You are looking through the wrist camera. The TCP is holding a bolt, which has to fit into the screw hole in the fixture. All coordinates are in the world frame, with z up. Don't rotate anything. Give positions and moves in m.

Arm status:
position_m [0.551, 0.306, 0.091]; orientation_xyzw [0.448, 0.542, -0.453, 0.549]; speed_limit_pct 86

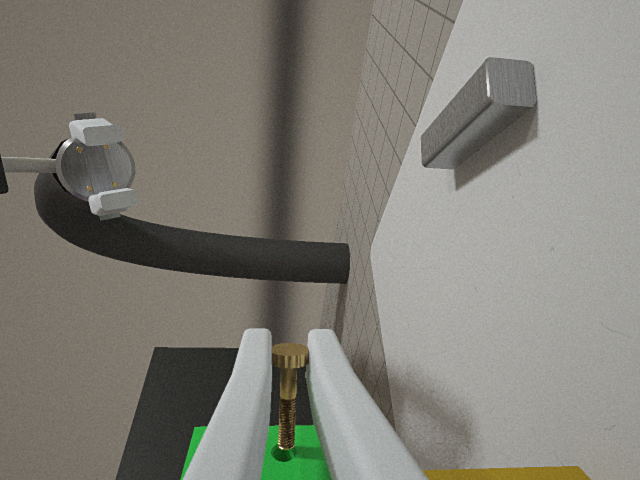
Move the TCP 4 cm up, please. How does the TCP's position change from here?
[0.000, 0.000, 0.040]
